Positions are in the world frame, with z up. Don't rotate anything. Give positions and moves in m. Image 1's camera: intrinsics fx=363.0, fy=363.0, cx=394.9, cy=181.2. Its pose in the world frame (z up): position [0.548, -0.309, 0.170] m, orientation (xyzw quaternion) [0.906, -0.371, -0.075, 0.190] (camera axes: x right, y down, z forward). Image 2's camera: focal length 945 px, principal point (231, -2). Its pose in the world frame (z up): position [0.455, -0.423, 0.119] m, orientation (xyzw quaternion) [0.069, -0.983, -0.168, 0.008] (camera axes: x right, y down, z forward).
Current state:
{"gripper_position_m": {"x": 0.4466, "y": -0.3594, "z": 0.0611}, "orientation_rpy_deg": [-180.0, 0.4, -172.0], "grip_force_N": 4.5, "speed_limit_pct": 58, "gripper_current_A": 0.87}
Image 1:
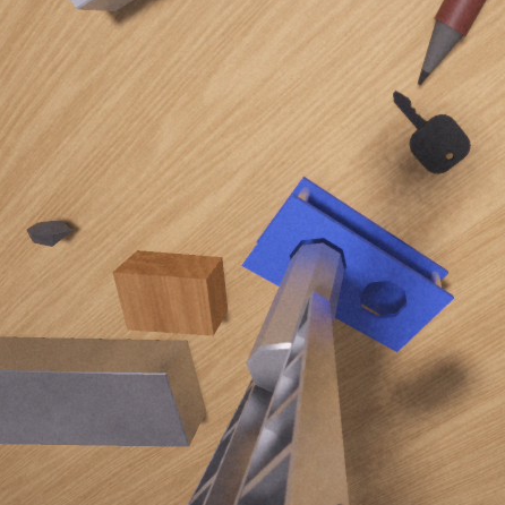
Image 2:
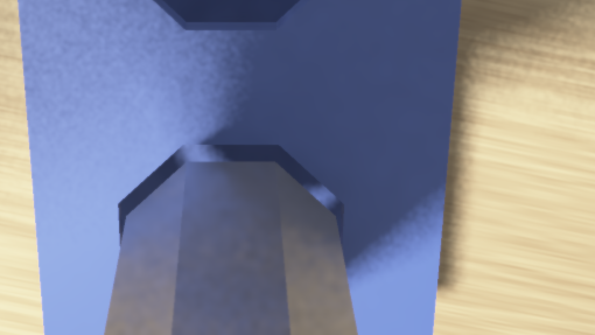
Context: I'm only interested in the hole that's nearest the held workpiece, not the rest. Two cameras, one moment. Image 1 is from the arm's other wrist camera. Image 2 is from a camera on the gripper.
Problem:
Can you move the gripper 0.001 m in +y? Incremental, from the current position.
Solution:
{"x": 0.0000, "y": 0.0010, "z": 0.0000}
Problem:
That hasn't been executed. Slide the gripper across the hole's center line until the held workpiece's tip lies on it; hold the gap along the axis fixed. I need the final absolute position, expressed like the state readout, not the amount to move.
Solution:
{"x": 0.4466, "y": -0.3592, "z": 0.0611}
